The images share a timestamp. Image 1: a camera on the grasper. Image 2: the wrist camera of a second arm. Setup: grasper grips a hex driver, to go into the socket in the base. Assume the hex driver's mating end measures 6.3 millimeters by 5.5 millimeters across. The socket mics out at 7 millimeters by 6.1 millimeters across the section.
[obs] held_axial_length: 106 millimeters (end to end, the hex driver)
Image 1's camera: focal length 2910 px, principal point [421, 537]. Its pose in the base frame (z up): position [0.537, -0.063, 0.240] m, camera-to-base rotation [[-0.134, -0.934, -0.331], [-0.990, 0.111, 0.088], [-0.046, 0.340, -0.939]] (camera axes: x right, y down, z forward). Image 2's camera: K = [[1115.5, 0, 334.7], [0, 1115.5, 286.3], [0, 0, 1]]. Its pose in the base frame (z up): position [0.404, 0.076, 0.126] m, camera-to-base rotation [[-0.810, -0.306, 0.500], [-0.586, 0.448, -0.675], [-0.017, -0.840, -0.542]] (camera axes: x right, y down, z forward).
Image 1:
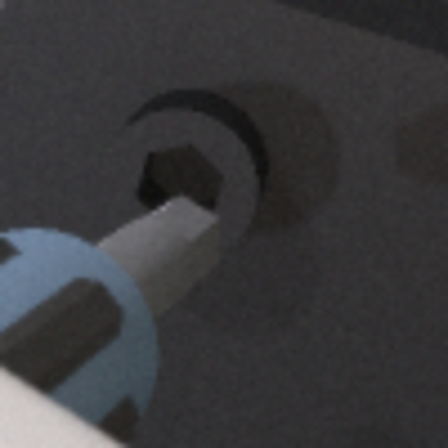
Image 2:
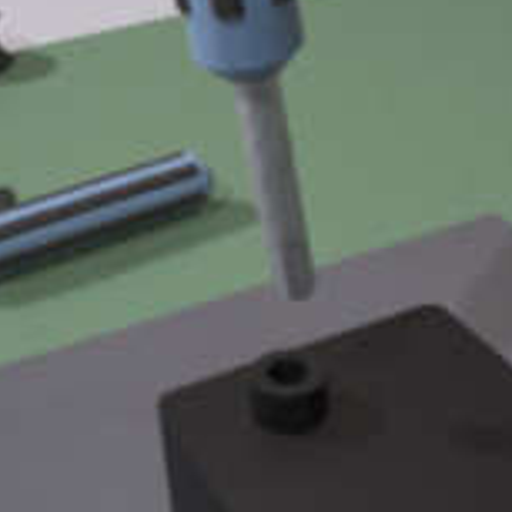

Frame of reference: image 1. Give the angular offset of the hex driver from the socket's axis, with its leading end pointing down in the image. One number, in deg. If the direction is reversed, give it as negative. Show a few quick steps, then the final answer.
Leading end at [183, 238]
30 mm back along its center line: [75, 321]
If it were straight, that would be at [124, 355]
The difference has a component of 31.9 px up in the image
At about 15.49 px/mm, that's 31.9 / 15.49 = 2.1 mm
Its back end leans asin(2.1 / 30) = 4° that way, so its leading end points down in the image
Answer: 4

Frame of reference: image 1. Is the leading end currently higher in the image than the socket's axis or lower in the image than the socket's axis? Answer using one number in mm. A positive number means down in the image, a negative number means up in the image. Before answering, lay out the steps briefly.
Leading end at [183, 238], socket at [179, 186]
Gap along the axis ≈ 13.9 mm
Pushed straight in, it lands at [205, 194]
Its miss has a component of 7.0 px down in the image
Scale that way ≈ 12.84 px/mm
Offset = 7.0 / 12.84 = 0.5 mm
Answer: 0.5

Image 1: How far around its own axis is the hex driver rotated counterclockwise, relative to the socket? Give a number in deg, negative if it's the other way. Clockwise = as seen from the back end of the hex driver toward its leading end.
17
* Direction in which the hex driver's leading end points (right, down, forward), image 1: [0.15, -0.27, 0.95]
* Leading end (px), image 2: [296, 291]
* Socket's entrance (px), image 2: [287, 371]
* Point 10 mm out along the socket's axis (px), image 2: [285, 317]
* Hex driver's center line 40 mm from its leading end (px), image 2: [246, 33]
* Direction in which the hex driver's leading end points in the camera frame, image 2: [0.14, 0.82, 0.56]
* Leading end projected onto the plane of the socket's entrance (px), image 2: [299, 367]
